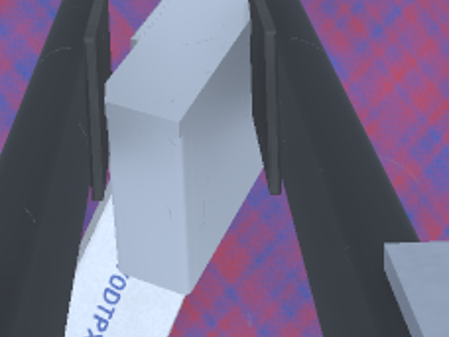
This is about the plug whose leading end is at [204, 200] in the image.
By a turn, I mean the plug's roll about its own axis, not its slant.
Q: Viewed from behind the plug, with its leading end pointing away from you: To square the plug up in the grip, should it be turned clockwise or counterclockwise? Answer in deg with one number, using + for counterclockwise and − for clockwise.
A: 26
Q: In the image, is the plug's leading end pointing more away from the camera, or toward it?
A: Away
